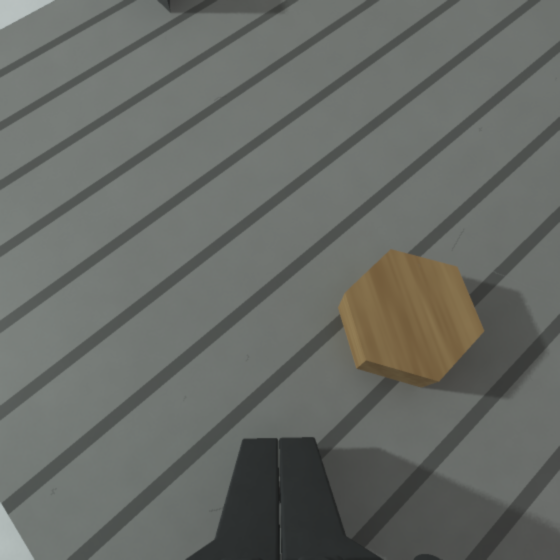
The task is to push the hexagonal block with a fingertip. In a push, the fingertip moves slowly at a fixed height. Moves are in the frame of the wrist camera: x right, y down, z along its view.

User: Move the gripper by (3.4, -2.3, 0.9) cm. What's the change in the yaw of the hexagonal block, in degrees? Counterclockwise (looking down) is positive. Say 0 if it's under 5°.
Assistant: 24
